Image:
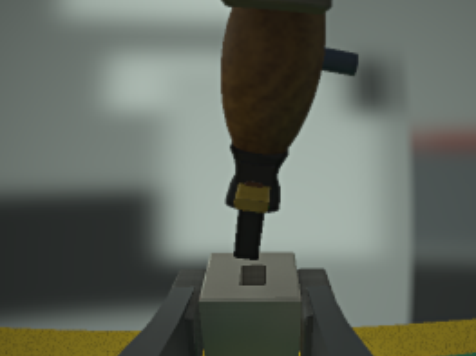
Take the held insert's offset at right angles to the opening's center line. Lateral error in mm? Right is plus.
-2 mm
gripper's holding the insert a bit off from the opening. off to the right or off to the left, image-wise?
to the left
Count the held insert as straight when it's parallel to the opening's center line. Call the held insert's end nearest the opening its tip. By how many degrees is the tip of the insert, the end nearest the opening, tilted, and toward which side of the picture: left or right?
7° to the left
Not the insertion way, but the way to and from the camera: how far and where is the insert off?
10 mm too close to the camera
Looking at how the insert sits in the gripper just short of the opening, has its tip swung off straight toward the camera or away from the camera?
Its tip has swung 7° away from the camera.
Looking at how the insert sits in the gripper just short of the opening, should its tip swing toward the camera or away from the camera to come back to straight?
Its tip should swing 7° toward the camera.
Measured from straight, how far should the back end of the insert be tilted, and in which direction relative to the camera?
7°, away from the camera
